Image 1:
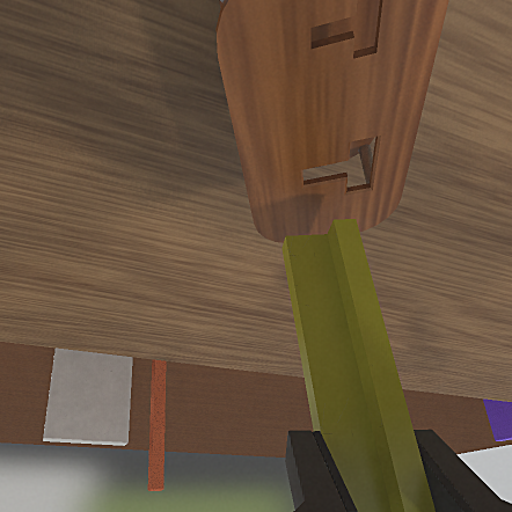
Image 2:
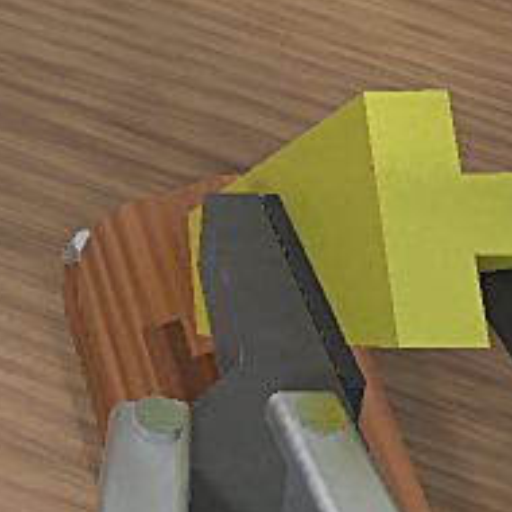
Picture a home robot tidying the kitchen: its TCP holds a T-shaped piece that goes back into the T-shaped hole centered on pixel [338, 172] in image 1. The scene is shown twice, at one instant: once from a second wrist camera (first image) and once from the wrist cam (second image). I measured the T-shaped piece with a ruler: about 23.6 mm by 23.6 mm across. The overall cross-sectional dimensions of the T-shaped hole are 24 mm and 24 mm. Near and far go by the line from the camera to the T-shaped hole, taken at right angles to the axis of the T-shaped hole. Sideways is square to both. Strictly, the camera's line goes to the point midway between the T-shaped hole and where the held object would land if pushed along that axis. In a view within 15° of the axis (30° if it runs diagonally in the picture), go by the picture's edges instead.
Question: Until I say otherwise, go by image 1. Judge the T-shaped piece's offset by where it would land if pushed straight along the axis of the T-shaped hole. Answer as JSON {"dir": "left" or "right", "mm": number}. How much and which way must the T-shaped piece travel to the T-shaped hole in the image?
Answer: {"dir": "right", "mm": 12.1}
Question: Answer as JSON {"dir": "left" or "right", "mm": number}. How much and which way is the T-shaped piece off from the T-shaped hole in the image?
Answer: {"dir": "left", "mm": 12.1}
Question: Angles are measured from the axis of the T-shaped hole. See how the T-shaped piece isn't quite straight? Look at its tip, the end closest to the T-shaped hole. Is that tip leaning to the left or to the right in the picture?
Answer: Left
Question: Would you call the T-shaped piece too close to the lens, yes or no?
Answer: No
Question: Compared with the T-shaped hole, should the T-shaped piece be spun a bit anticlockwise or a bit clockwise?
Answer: anticlockwise
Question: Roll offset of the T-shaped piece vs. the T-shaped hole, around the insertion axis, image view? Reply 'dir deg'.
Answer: cw 15
